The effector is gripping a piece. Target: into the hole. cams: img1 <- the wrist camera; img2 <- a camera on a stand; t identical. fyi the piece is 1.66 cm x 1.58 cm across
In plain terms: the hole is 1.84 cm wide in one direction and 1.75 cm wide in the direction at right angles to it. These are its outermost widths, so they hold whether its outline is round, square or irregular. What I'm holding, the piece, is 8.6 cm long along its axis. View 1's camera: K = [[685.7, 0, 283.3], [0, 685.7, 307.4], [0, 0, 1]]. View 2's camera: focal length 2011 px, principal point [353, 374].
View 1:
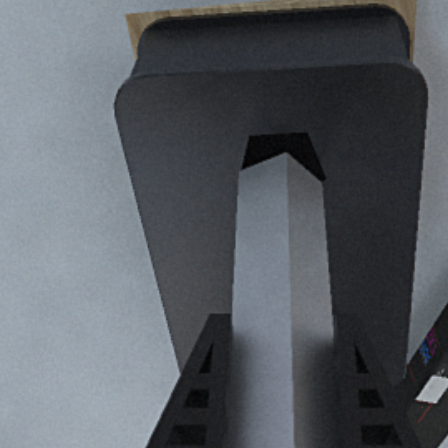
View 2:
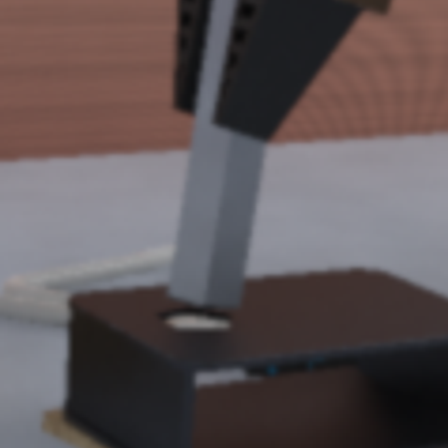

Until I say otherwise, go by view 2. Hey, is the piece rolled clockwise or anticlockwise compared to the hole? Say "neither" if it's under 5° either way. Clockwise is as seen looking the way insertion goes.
Anticlockwise

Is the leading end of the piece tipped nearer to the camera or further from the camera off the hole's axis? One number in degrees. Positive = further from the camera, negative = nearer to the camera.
-4

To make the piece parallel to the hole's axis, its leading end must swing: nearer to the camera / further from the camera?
Further

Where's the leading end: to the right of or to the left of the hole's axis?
Right
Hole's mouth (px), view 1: [281, 168]
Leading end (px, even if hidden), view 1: [278, 185]
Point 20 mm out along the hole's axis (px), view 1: [279, 227]
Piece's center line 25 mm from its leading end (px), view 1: [279, 276]
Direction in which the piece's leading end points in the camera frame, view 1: [-0.01, -0.76, 0.65]
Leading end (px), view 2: [203, 301]
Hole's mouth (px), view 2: [195, 318]
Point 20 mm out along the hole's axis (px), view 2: [201, 233]
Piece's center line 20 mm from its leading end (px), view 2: [217, 216]
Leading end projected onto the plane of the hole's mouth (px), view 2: [202, 318]
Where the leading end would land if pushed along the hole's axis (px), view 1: [278, 174]

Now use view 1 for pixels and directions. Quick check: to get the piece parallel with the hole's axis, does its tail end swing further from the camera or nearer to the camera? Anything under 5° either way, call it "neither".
Nearer
